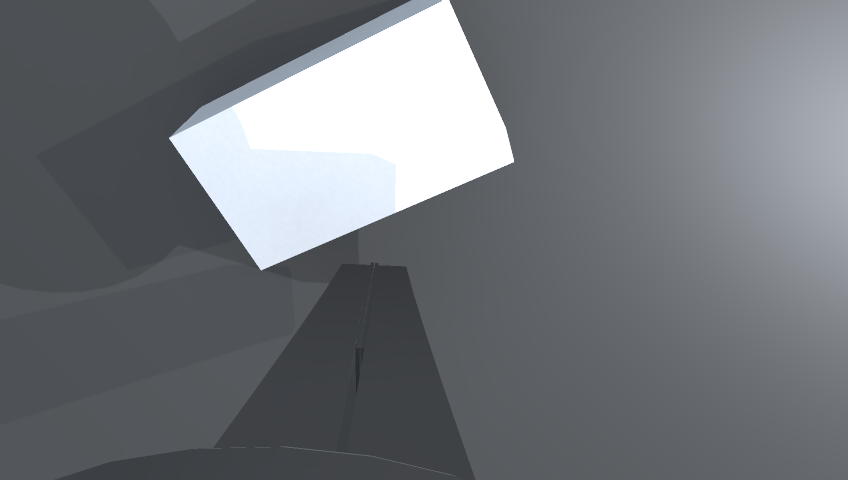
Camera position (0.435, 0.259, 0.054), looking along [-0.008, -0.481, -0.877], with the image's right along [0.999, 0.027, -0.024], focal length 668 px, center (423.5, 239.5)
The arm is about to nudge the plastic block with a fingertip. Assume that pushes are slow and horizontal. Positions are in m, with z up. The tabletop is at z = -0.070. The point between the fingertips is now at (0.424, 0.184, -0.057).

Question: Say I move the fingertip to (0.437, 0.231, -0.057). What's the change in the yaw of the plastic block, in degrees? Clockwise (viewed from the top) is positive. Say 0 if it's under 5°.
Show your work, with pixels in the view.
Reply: The push goes from (374, 300) to (448, 67).
In the view, it goes mostly up.
The center of mass is at (348, 132). Projected to the push's height, it's at (345, 140).
The push's line passes right of the center of mass.
Pushing up, right of the center of mass, turns it counterclockwise.
Answer: -34
